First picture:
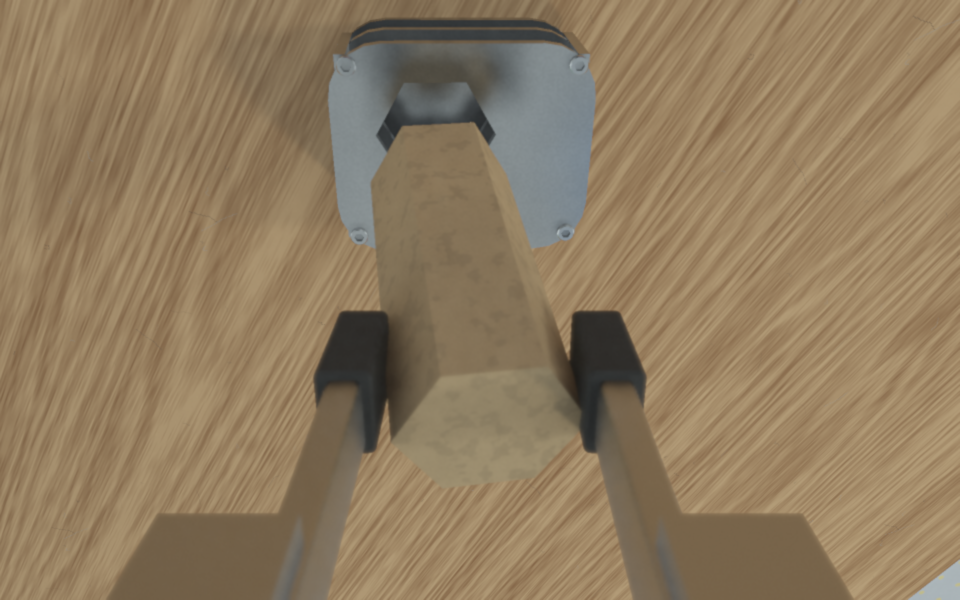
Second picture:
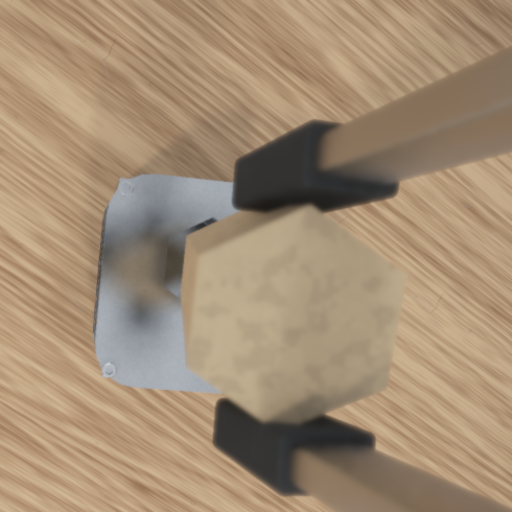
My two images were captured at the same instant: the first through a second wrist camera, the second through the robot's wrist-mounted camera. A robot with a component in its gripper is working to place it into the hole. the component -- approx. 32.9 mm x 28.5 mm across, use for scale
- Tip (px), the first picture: (439, 178)
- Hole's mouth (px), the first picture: (436, 135)
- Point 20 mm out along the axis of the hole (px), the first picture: (437, 161)
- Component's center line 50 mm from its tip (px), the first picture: (468, 317)
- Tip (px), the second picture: (233, 269)
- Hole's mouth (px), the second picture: (207, 266)
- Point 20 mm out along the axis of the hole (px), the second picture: (223, 267)
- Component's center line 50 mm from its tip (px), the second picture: (262, 294)
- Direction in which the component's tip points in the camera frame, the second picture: [0.09, -0.18, 0.98]
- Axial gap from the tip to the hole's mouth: 30.8 mm
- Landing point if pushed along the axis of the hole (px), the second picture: (208, 266)
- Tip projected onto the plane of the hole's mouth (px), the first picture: (436, 134)

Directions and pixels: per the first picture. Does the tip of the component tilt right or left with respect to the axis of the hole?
Left

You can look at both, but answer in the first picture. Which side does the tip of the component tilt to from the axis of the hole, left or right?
Left

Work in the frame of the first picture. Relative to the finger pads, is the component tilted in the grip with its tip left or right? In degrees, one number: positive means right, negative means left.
-9

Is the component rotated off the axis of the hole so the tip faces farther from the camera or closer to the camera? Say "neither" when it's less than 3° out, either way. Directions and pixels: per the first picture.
Closer

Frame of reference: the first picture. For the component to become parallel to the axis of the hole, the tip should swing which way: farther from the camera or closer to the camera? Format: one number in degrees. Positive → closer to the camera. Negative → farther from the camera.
-10
